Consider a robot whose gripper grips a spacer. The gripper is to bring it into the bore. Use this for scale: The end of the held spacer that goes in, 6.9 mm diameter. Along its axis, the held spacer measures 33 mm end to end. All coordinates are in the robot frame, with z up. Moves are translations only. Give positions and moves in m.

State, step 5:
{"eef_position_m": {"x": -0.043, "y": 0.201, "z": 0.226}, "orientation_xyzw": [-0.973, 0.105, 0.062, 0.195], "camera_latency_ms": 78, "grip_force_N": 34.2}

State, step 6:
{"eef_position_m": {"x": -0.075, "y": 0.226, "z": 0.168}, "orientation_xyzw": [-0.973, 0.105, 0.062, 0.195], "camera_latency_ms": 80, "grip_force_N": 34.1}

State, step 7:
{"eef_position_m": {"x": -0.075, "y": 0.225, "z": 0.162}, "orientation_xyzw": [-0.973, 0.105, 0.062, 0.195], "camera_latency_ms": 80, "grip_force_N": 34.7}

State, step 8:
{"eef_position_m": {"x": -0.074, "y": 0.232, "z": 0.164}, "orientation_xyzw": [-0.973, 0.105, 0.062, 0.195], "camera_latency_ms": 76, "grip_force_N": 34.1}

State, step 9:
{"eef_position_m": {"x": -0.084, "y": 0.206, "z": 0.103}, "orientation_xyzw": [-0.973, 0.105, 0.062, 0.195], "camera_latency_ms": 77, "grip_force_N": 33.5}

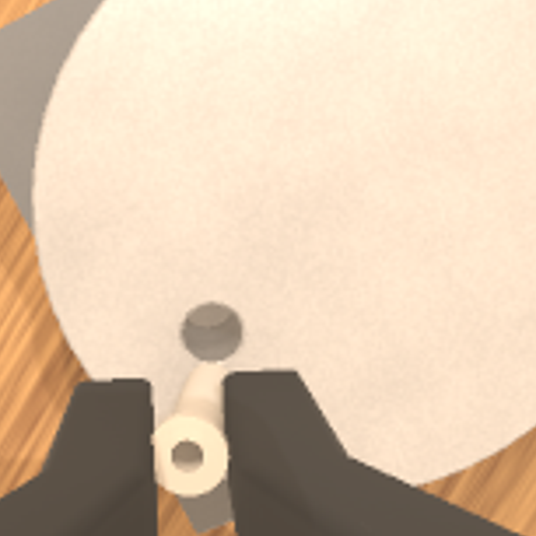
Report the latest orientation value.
[-0.973, 0.105, 0.062, 0.195]
